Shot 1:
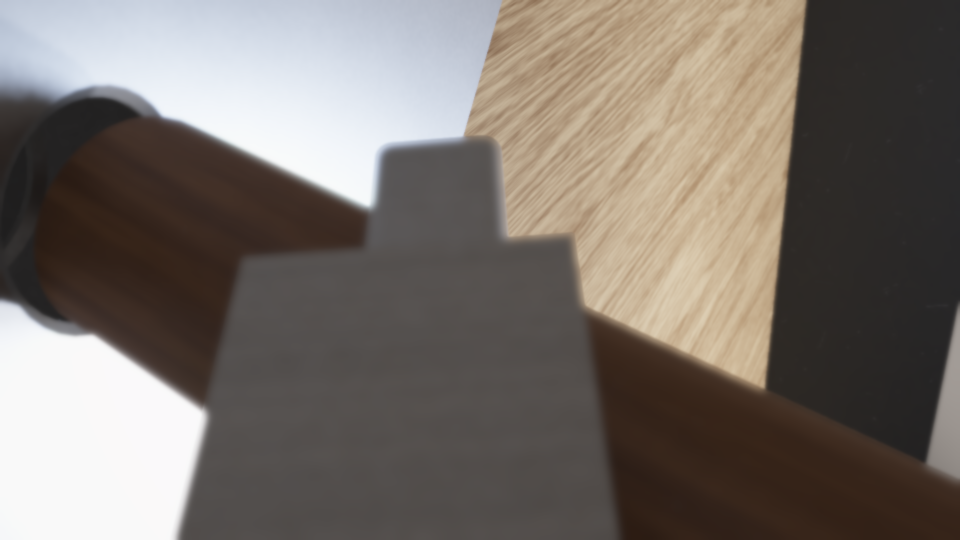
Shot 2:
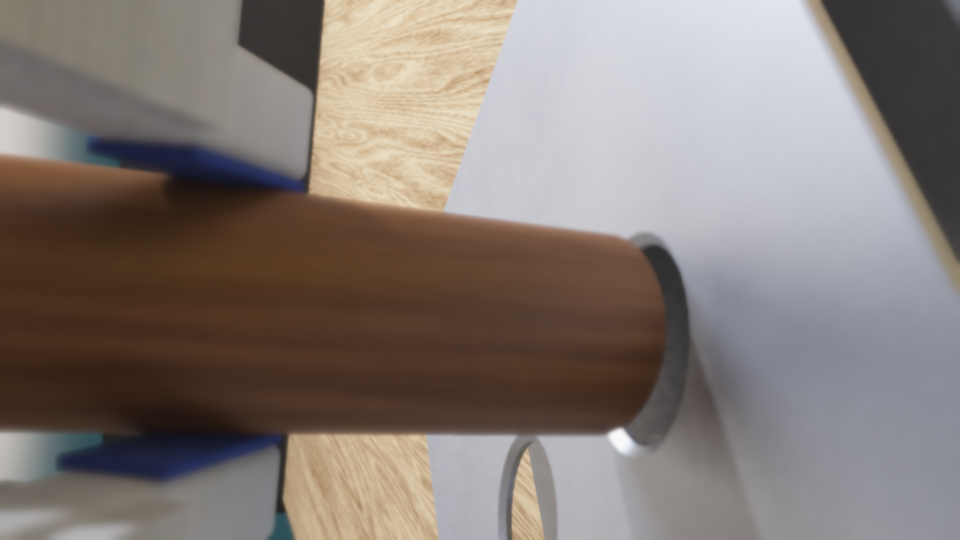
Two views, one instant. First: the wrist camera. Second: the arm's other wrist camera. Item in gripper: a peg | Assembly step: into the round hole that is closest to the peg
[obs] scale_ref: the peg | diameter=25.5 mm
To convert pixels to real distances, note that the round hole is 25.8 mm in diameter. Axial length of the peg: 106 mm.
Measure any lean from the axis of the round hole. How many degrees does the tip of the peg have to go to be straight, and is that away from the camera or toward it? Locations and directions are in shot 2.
16°, toward the camera
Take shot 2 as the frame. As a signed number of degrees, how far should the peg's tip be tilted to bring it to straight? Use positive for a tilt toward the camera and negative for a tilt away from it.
+16°
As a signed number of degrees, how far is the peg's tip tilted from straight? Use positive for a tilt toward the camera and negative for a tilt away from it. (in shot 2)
-16°
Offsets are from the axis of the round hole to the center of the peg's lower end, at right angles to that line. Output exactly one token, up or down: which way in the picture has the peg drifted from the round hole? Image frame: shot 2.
up
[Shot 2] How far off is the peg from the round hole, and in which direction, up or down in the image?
1 mm up
